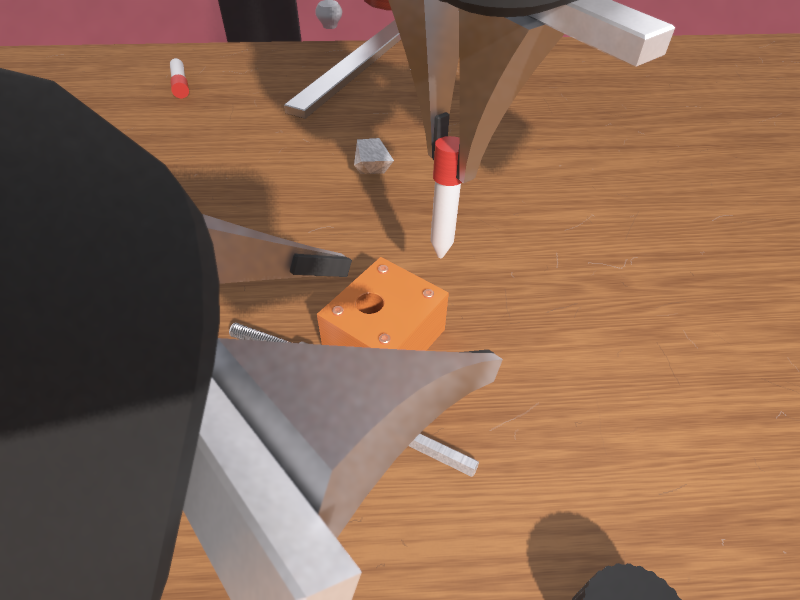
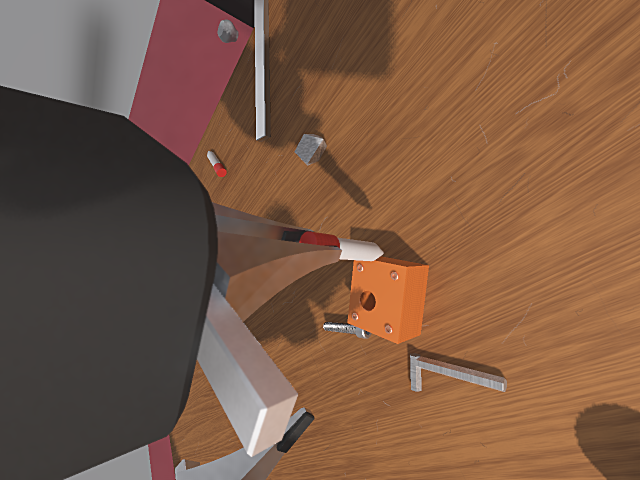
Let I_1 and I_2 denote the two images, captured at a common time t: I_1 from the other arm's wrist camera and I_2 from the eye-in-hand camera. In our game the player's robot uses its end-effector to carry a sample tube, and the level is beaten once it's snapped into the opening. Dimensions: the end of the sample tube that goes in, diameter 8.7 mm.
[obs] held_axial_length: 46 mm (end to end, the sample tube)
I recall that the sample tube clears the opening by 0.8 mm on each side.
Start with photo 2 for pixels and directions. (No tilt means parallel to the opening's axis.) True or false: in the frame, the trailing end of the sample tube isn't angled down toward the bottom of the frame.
True
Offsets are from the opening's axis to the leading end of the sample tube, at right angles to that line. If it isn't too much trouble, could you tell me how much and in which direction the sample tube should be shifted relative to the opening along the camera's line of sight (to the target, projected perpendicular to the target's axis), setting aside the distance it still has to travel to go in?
20 mm away from the camera
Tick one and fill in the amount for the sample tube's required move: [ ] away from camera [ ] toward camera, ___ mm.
Away from camera, 20 mm
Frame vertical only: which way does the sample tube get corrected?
Toward the bottom
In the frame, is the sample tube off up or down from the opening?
up
